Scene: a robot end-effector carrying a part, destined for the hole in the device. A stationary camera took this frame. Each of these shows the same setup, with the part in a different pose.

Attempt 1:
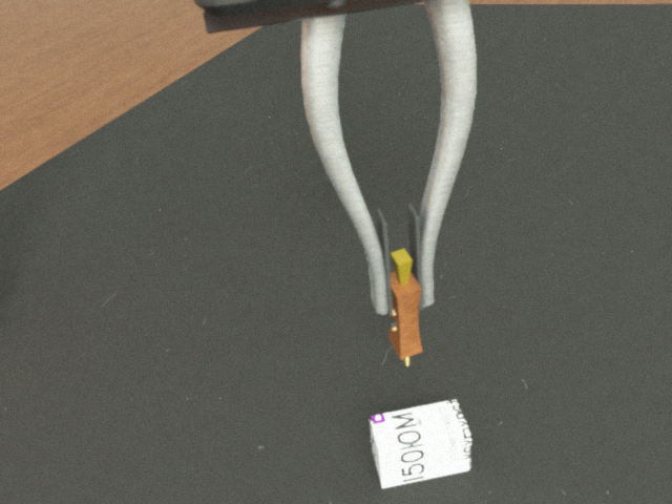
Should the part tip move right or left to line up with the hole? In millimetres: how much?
Right, 3.9 mm
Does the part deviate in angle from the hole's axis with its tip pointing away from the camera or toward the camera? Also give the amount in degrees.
Away, 11°
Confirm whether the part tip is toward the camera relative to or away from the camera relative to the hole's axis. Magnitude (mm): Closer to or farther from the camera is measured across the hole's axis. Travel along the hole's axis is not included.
Away, 5.3 mm
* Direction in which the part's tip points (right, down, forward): [0.10, 0.72, 0.69]

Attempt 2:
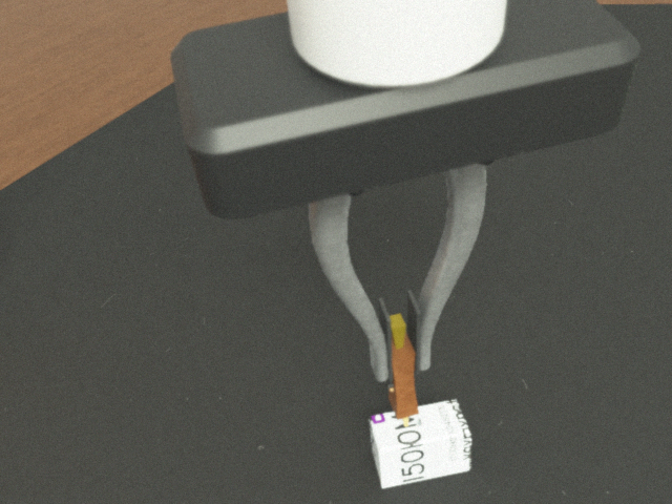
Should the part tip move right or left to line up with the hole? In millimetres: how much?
Right, 5.7 mm
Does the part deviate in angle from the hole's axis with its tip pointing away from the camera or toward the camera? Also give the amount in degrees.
Away, 6°
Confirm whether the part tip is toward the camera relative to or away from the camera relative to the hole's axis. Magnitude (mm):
Toward, 2.6 mm
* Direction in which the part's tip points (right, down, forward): [0.12, 0.77, 0.63]

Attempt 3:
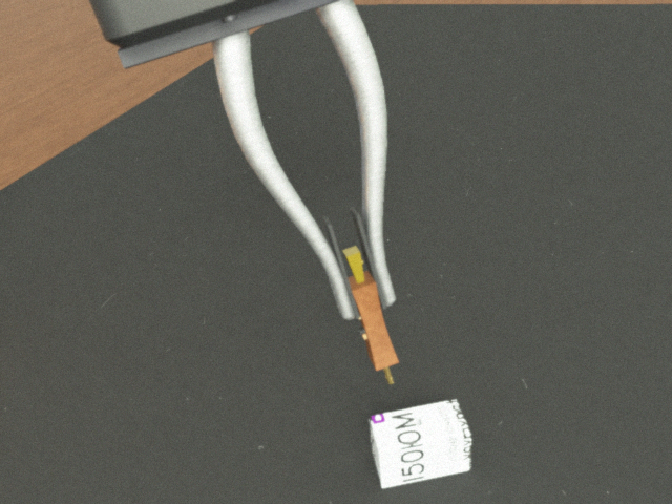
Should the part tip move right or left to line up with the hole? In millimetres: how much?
Right, 10.8 mm
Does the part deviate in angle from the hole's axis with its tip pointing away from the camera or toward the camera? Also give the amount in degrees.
Toward, 8°
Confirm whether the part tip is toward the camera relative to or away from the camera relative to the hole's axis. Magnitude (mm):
Toward, 1.3 mm
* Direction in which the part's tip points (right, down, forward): [0.27, 0.88, 0.40]

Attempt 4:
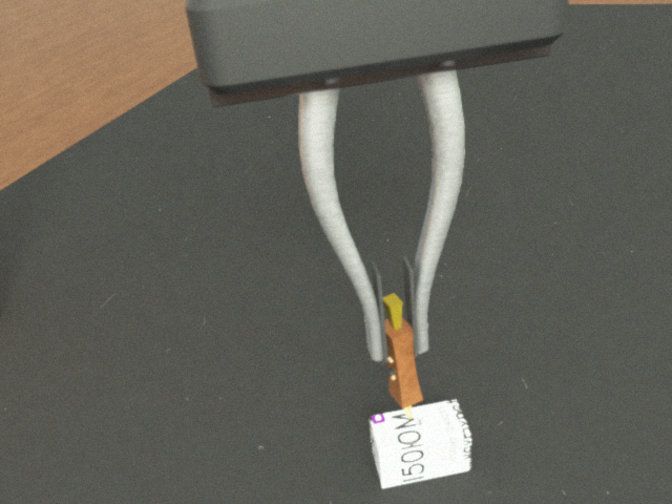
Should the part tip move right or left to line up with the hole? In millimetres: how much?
Right, 4.1 mm
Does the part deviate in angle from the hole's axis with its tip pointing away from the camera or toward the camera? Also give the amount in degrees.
Toward, 1°
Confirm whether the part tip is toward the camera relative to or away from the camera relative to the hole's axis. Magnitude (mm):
Toward, 2.2 mm
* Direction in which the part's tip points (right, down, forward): [0.16, 0.84, 0.52]

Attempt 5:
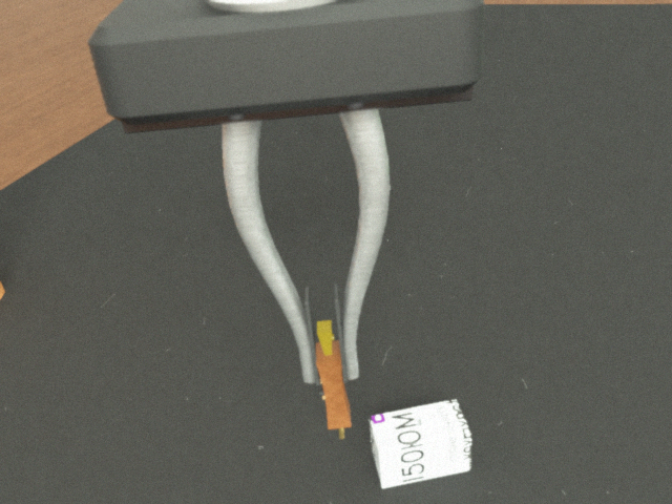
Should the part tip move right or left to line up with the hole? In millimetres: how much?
Right, 33.0 mm
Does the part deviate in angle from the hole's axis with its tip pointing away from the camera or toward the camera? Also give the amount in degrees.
Away, 1°
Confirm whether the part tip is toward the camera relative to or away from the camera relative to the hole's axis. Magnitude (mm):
Toward, 4.8 mm
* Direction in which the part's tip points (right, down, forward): [0.11, 0.82, 0.56]

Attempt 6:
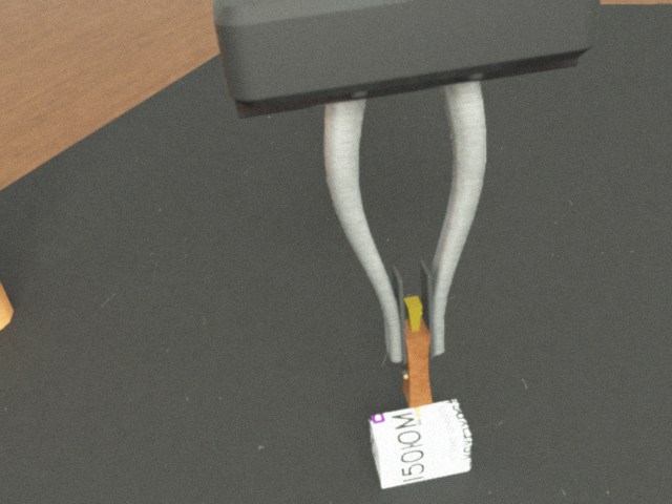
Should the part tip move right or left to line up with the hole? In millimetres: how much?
0.0 mm
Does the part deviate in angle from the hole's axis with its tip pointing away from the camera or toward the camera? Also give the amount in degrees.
0°
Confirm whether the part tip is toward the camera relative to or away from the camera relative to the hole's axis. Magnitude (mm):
0.0 mm
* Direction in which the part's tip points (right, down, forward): [0.10, 0.84, 0.54]

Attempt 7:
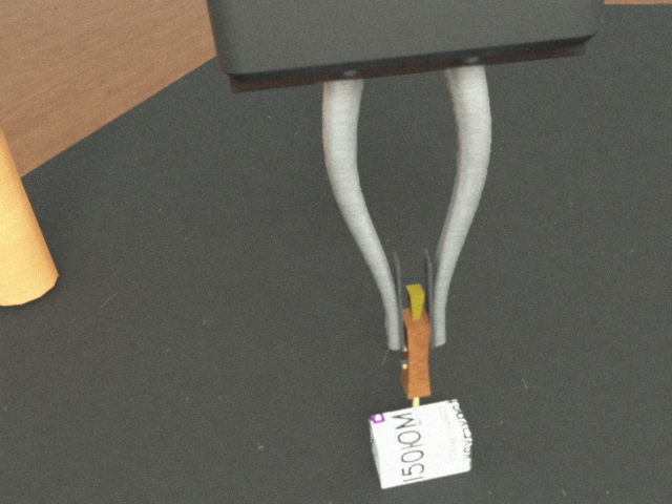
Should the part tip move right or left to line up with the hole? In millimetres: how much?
Right, 1.1 mm
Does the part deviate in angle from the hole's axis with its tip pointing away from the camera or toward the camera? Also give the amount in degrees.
0°
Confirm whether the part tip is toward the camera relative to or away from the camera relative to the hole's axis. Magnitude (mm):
Toward, 0.3 mm
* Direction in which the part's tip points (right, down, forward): [0.06, 0.84, 0.54]
